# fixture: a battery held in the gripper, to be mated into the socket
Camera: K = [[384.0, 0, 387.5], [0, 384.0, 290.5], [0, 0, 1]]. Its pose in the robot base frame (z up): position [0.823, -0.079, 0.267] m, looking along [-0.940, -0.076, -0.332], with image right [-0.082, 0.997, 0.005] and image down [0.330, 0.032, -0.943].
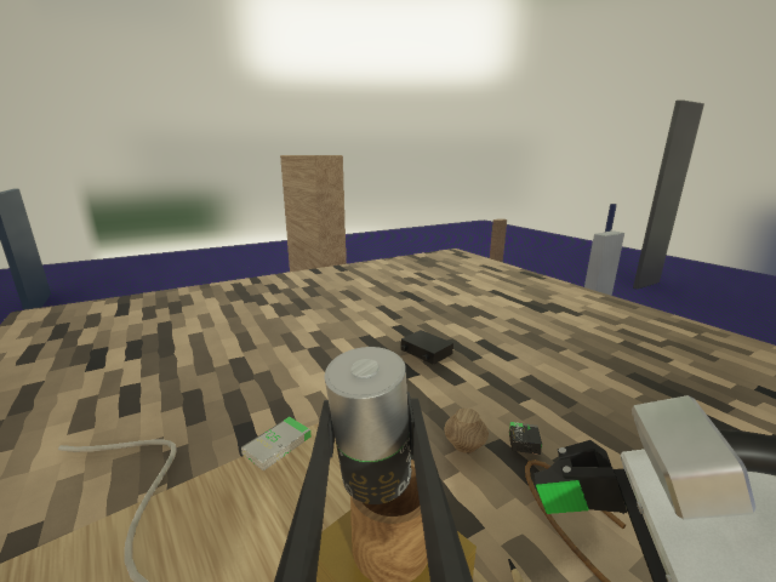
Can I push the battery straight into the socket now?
Not yet. Tilt the battery's tail end 4 degrees right and 7 degrees farther from the camera, pivoting on its bottom. Shift the battery 7.3 mm right and 5.3 mm farther from the camera. Then slide it straight in.
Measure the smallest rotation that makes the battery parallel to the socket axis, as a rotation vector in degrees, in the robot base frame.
[-4, -7, 0]
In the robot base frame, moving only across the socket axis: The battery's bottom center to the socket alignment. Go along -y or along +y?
+y
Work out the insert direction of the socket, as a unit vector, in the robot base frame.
[0.00, 0.00, -1.00]
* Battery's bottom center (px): [376, 472]
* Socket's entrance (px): [391, 486]
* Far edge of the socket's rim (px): [391, 460]
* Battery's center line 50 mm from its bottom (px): [367, 390]
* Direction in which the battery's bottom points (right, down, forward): [0.07, 0.89, 0.45]
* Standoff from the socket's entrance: 14.0 mm
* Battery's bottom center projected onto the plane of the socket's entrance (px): [377, 494]
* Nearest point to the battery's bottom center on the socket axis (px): [392, 463]
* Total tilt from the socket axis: 8 degrees
